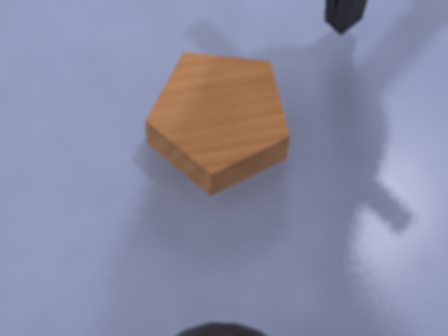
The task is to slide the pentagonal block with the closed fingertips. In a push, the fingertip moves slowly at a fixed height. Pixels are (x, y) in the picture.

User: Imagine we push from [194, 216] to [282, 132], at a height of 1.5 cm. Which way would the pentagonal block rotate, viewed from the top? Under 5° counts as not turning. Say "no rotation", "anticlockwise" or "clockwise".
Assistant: anticlockwise
